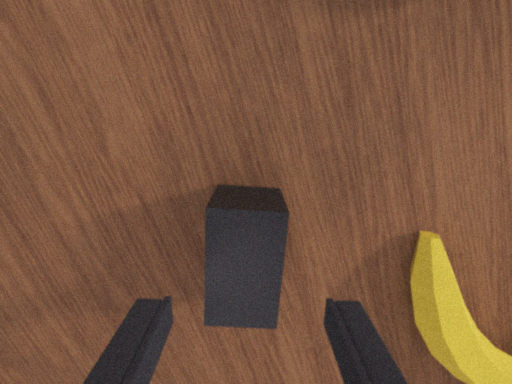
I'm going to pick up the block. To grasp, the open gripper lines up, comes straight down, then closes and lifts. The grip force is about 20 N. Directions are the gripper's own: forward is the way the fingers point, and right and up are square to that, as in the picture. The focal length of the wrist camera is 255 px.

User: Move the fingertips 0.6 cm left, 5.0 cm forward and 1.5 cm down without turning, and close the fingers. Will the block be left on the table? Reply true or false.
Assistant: false

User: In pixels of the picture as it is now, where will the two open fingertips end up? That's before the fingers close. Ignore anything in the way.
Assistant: (190, 267) and (288, 268)

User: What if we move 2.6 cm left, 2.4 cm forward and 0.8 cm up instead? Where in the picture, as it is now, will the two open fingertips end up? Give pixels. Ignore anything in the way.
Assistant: (130, 256) and (255, 257)

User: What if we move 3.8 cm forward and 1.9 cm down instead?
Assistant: (196, 288) and (302, 289)

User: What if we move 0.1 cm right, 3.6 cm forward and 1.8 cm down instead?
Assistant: (197, 288) and (304, 289)

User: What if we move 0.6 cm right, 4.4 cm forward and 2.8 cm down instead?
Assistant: (209, 293) and (309, 294)

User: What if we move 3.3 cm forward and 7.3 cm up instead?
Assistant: (184, 107) and (320, 110)

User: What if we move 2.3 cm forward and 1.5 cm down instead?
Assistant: (189, 301) and (308, 302)
